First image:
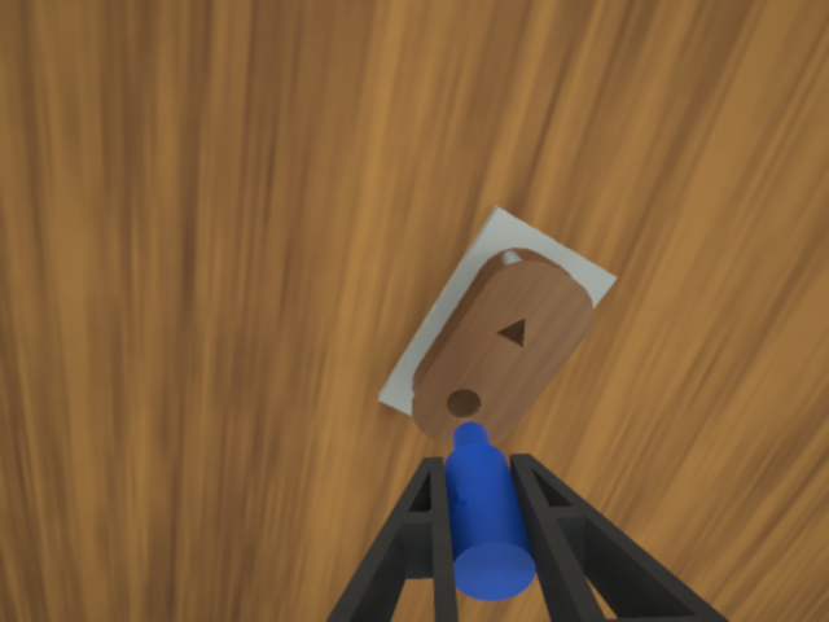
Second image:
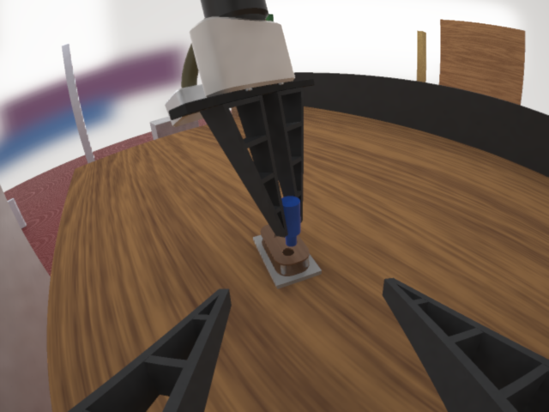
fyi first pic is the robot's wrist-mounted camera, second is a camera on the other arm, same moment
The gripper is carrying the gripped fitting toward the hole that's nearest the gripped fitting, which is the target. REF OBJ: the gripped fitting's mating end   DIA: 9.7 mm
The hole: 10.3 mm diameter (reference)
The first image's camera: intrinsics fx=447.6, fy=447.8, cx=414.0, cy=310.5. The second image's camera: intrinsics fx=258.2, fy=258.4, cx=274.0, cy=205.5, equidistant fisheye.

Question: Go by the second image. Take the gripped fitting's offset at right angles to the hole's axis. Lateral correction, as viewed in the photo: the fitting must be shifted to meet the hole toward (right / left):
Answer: Left

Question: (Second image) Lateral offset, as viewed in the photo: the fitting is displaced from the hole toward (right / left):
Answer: Right

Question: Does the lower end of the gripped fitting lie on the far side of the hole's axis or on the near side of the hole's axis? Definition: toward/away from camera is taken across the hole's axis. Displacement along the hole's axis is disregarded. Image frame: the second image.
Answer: near side

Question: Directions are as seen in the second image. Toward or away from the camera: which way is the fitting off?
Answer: Toward the camera
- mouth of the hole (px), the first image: (463, 404)
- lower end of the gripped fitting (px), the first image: (470, 435)
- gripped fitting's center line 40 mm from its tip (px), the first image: (492, 566)
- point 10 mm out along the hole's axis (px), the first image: (466, 425)
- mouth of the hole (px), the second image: (288, 251)
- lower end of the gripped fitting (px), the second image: (291, 243)
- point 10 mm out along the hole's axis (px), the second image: (287, 243)
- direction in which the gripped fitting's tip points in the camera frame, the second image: [0.07, 0.85, 0.52]
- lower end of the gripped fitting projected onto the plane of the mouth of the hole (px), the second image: (291, 252)
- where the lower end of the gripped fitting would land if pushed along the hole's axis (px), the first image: (466, 413)
